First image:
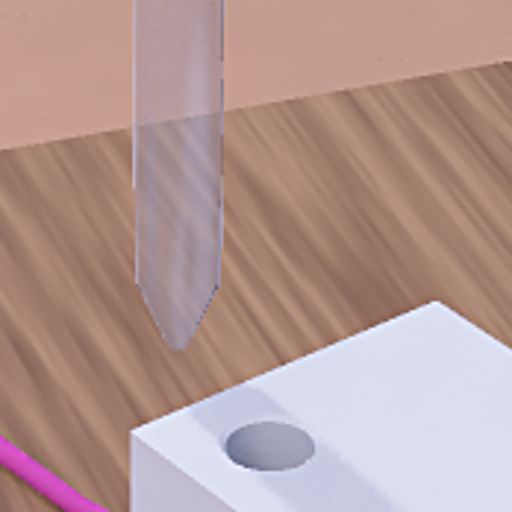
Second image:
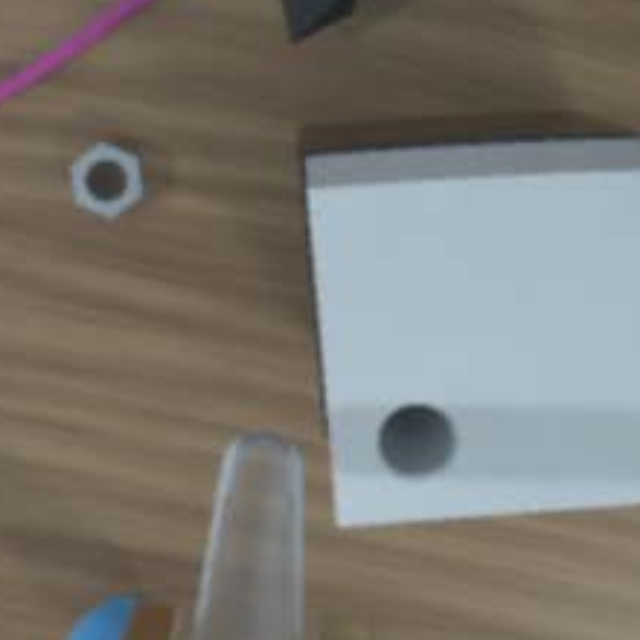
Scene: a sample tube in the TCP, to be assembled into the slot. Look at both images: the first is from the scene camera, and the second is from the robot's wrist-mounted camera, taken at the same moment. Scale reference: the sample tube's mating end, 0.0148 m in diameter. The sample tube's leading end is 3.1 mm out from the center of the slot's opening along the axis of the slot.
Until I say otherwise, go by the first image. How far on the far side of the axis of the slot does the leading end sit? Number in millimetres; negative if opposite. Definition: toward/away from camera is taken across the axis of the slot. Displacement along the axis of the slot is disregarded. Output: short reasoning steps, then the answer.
The first image: leading end at [177, 344], slot at [269, 442]
The second image: leading end at [264, 445], slot at [416, 442]
Let g be the gap along the axis, d the offset away from the first image's camera, and s the offset to the right in the first image
s ≈ -16.0 mm
In the first image it looks 16.7 mm out along the axis: 0.82 g + 0.57 d + 0.01 s = 16.7
In the second image it looks -6.9 mm out along the axis: 0.35 g - 0.7 d - 0.61 s = -6.9
Solving: g = 3.0 mm, d = 25.3 mm
=> +25.3
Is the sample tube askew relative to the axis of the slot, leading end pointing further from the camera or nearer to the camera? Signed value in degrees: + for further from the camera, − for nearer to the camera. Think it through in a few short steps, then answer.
If it were straight, the sample tube would be seen about 57° from end-on
It's seen about 57° from end-on
Its tail end leans 57 - 57 = 0°
=> 0
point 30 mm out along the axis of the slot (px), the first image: [272, 291]
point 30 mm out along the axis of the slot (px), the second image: [432, 501]
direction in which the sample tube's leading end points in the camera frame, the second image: [0.03, -0.44, 0.90]
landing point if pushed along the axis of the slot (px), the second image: [264, 440]
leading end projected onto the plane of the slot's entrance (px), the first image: [177, 359]
